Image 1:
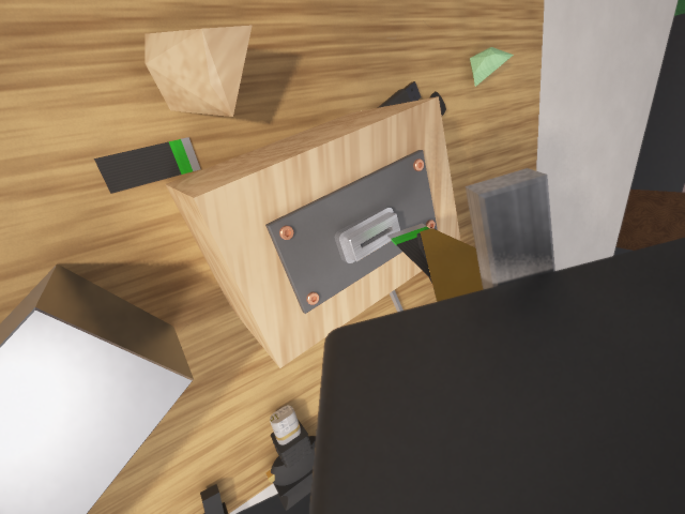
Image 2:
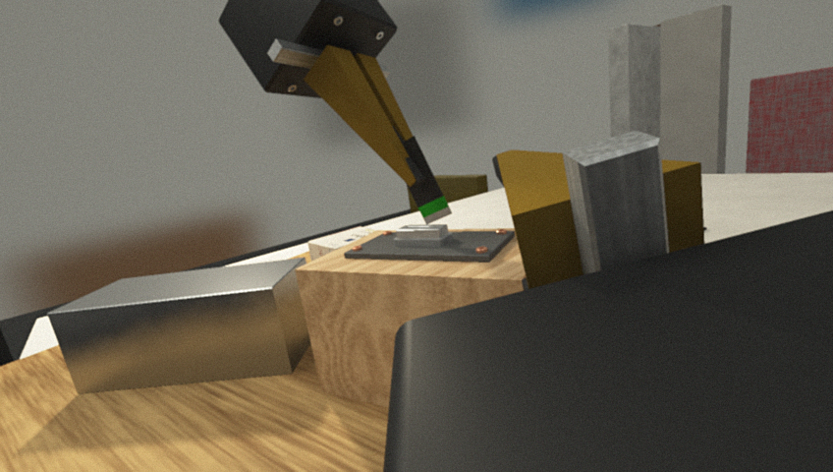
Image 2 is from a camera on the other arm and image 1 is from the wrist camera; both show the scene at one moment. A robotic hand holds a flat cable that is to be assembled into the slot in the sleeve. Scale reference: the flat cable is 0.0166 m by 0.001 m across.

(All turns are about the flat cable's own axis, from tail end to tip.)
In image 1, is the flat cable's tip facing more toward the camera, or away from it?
Away
